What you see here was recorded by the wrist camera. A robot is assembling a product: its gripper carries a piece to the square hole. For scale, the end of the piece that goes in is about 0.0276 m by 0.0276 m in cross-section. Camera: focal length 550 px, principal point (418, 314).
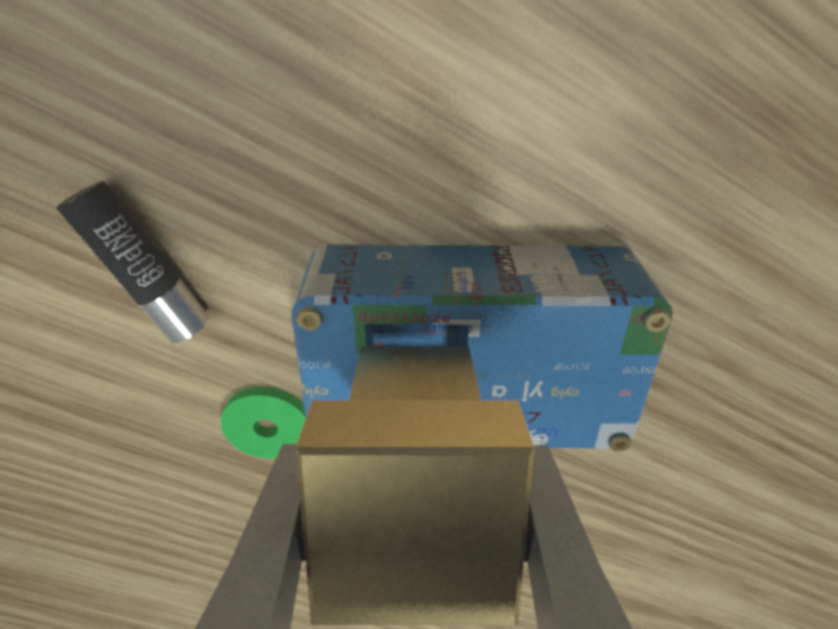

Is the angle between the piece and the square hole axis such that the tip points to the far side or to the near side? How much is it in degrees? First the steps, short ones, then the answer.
Tip at (415, 392)
50 mm back along its center line: (414, 524)
If it were straight, that would be at (413, 568)
The difference has a component of 37.4 px to the near side
At about 3.2 px/mm, that's 37.4 / 3.2 = 11.7 mm
Its rear end leans asin(11.7 / 50) = 14° that way, so its tip points to the far side
Final answer: 14° to the far side
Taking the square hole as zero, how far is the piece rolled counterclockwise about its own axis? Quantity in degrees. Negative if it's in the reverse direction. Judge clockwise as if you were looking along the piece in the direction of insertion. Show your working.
Across its tip, its midline runs from (367, 392) to (462, 392)
Matched to the square hole, that would run from (367, 392) to (462, 392)
So it's rolled about 0°
Final answer: 0
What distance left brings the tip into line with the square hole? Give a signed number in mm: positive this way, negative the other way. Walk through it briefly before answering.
Tip at (415, 392), square hole at (416, 364)
Gap along the axis ≈ 10.2 mm
Pushed straight in, it lands at (415, 367)
Its miss has a component of 1.5 px left
Scale that way ≈ 3.55 px/mm
Offset = 1.5 / 3.55 = 0.4 mm
Final answer: -0.4
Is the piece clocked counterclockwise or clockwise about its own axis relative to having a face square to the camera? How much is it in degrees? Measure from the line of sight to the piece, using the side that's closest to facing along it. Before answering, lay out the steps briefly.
Across its tip, its midline runs from (367, 392) to (462, 392)
Square to the camera, that would run from (367, 392) to (462, 392)
So it's rolled about 0°
Final answer: 0°
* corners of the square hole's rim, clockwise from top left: (364, 323), (469, 324), (463, 402), (369, 401)
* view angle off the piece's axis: 28°
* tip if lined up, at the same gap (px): (416, 389)
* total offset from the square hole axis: 1.1 mm
